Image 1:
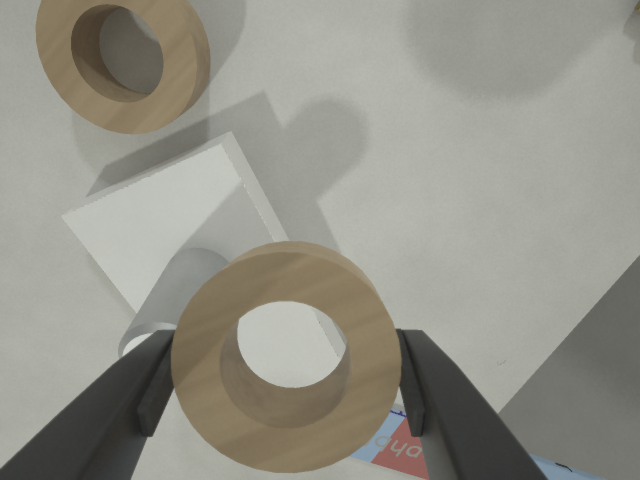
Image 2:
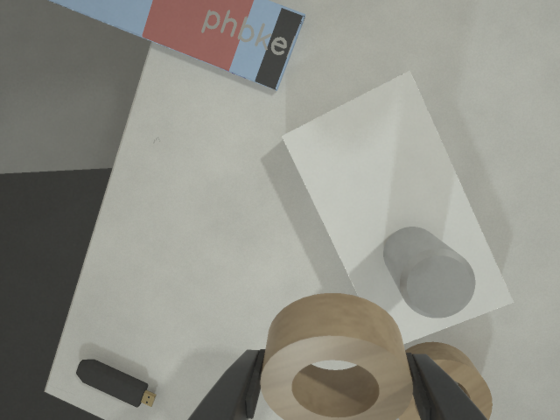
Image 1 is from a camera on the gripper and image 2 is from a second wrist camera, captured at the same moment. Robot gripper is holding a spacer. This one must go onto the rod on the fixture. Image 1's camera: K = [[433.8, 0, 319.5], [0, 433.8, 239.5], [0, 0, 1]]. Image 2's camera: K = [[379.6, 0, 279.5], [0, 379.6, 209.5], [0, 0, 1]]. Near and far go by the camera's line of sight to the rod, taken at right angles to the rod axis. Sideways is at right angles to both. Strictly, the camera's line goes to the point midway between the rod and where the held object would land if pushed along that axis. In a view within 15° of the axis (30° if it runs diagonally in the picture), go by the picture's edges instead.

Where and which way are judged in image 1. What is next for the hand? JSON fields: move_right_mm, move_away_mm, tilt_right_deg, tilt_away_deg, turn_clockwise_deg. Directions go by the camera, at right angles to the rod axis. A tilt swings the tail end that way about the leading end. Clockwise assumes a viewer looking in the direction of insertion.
{"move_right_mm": -29.4, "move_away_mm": 28.1, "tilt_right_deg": 7, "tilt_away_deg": 19, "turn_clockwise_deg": 0}
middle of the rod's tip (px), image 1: [162, 364]
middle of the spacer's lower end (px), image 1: [292, 335]
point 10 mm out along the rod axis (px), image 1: [149, 392]
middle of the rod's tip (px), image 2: [438, 285]
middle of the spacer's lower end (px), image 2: [333, 343]
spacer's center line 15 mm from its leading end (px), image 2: [334, 382]
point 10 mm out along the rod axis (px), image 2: [447, 295]
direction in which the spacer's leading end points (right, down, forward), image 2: [0.10, -0.47, 0.88]
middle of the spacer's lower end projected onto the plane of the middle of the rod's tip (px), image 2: [333, 331]
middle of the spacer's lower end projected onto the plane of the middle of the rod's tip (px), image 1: [294, 312]
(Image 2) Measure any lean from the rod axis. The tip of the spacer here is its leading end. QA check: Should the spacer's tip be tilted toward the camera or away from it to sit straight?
The tip should be tilted 20° away from the camera.
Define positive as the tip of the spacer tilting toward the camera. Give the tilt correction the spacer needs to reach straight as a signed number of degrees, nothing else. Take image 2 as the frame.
-20
